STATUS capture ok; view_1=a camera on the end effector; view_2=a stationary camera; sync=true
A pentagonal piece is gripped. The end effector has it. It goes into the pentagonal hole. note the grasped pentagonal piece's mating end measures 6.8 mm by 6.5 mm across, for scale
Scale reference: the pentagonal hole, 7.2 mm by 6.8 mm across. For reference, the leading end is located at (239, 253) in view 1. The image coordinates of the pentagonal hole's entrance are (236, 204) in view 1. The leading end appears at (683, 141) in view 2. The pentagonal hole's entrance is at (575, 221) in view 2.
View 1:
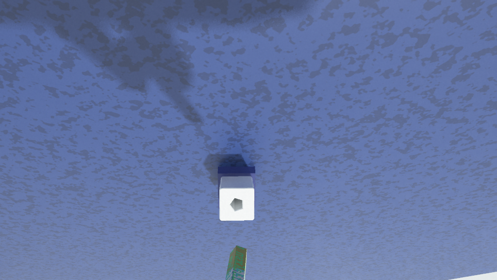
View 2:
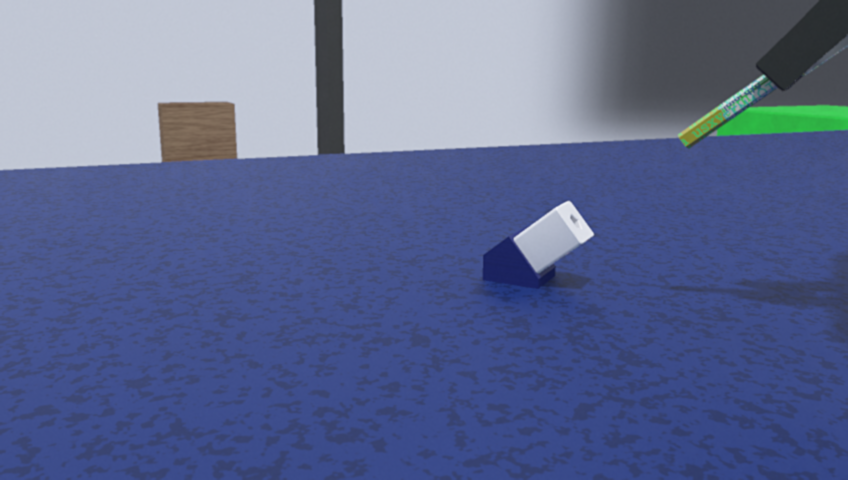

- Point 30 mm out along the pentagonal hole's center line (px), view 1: (237, 226)
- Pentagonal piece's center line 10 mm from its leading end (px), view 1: (237, 266)
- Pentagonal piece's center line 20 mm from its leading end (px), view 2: (730, 109)
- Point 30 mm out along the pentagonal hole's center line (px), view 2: (635, 180)
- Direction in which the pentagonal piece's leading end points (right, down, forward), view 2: [-0.71, 0.55, 0.44]
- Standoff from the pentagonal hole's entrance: 53.3 mm
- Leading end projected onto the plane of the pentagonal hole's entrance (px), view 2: (573, 219)
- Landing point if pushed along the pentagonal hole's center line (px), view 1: (238, 207)

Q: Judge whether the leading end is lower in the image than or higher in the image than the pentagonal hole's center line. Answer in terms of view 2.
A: Higher

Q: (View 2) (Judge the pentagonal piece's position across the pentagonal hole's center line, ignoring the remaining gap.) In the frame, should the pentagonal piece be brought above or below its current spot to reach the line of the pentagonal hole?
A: Below

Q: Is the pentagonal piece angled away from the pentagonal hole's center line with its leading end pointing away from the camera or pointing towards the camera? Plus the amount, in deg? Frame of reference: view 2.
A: 4 degrees towards

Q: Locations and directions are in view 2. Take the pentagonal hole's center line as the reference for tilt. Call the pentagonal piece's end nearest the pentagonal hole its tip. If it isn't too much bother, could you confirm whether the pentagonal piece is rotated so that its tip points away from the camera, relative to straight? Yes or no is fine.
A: No

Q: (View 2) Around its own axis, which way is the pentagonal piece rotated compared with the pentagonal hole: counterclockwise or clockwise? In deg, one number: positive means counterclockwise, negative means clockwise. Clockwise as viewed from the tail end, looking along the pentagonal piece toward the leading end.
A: -1

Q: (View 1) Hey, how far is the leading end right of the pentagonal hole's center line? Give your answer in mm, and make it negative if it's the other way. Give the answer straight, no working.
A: 0.6

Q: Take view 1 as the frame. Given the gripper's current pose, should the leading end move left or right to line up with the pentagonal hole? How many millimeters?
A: 0.6 mm left
